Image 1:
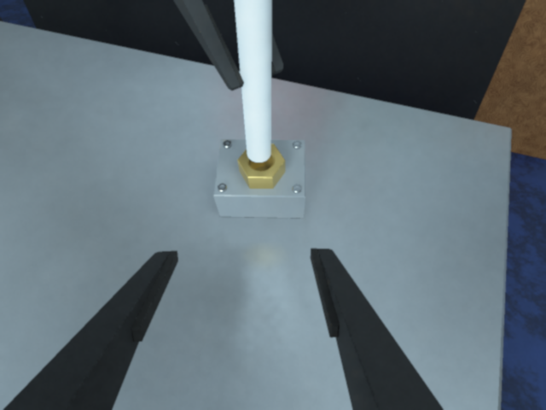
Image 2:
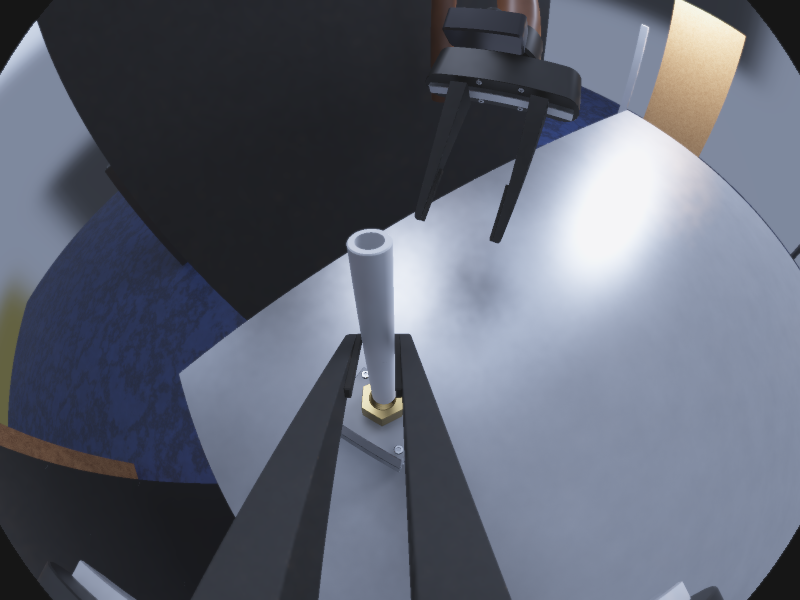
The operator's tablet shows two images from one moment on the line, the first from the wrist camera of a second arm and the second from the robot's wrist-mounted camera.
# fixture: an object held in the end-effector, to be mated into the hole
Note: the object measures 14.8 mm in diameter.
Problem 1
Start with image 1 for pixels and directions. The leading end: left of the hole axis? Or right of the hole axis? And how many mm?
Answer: 0.9 mm left
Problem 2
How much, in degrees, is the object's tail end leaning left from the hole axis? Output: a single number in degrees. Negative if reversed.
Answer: -2
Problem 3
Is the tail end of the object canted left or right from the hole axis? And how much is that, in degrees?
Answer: 2° right
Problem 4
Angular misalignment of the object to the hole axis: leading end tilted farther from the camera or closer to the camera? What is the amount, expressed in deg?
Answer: 1° closer
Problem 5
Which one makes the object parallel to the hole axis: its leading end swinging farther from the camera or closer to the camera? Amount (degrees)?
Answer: 1° farther
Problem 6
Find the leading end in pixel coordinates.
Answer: [259, 152]
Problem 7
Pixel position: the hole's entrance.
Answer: [261, 159]
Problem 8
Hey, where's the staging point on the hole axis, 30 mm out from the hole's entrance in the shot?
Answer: [258, 128]
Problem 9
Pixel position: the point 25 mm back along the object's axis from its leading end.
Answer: [257, 125]
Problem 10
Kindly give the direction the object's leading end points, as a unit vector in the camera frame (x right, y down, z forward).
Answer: [-0.01, 0.50, 0.87]
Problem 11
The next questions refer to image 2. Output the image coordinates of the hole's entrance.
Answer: [382, 397]
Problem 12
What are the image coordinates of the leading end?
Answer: [383, 393]
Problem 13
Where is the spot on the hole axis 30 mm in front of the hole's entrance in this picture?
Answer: [382, 376]
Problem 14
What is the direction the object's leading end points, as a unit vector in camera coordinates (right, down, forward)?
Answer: [0.00, 0.68, 0.73]
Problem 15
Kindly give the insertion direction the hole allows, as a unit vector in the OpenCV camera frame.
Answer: [-0.05, 0.69, 0.73]
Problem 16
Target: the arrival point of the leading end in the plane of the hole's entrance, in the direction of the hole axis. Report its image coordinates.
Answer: [383, 398]
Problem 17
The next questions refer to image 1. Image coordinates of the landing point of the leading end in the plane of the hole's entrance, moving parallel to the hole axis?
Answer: [259, 160]
